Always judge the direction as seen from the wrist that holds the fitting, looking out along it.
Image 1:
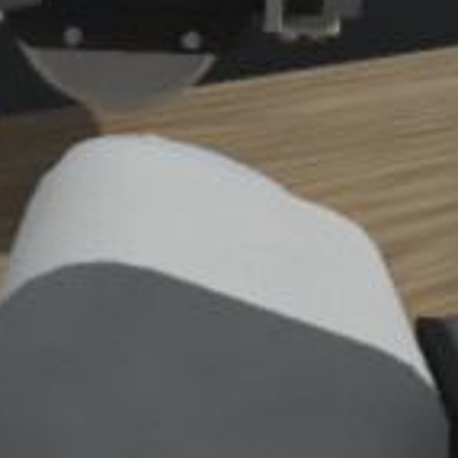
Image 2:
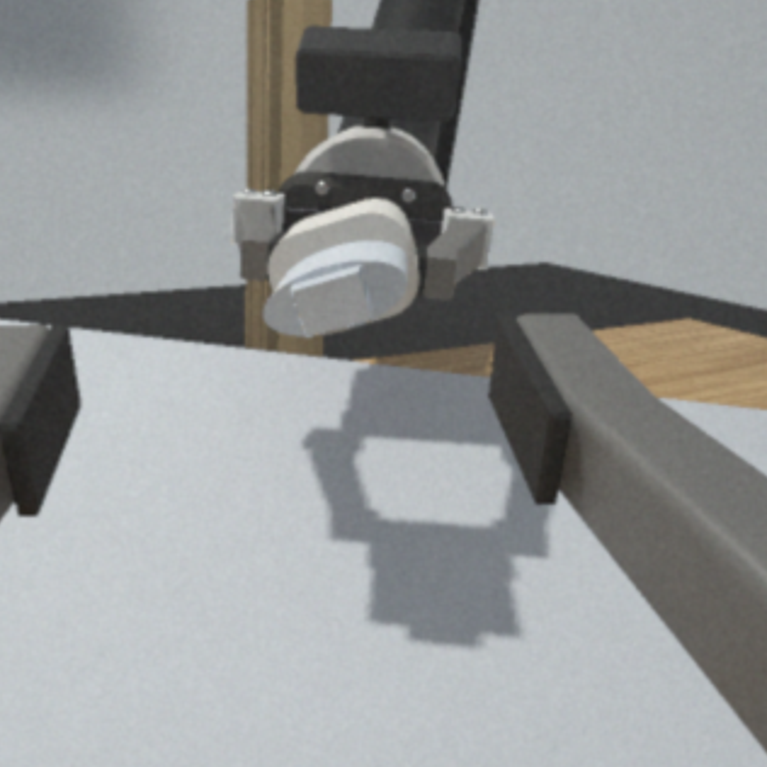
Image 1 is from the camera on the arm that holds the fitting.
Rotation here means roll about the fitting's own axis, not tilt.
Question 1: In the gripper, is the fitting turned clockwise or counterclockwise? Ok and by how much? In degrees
22° clockwise
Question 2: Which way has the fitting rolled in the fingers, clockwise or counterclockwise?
clockwise
